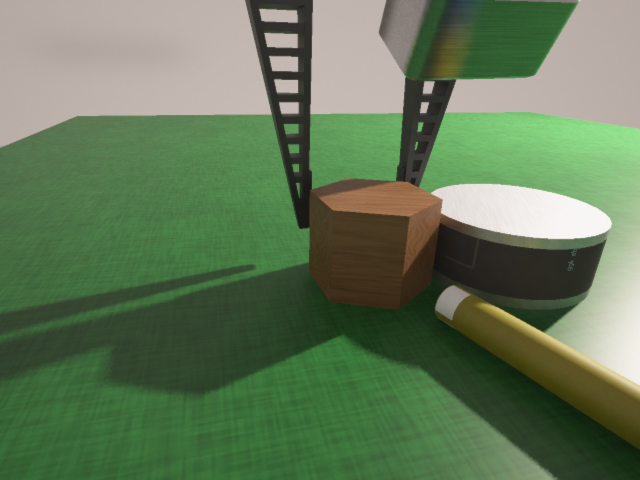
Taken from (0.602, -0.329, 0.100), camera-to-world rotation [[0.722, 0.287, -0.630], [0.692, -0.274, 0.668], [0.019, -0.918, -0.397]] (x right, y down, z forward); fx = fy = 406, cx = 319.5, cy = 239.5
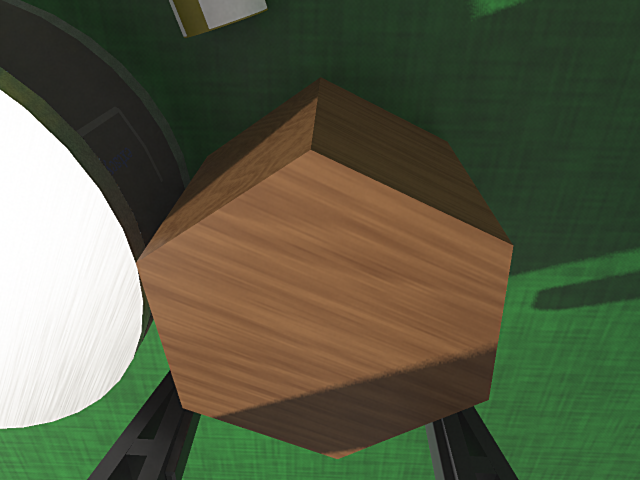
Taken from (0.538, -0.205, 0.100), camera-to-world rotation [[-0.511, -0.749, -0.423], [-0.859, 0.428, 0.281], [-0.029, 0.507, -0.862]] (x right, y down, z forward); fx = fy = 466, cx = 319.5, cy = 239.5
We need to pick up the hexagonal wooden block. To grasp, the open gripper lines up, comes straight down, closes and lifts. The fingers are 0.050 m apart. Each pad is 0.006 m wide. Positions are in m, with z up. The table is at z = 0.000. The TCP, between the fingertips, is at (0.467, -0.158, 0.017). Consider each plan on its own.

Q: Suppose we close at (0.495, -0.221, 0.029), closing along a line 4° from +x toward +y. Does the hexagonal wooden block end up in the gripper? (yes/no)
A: no

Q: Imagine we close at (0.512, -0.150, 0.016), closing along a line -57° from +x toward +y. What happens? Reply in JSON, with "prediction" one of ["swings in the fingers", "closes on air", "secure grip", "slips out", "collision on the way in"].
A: {"prediction": "collision on the way in"}
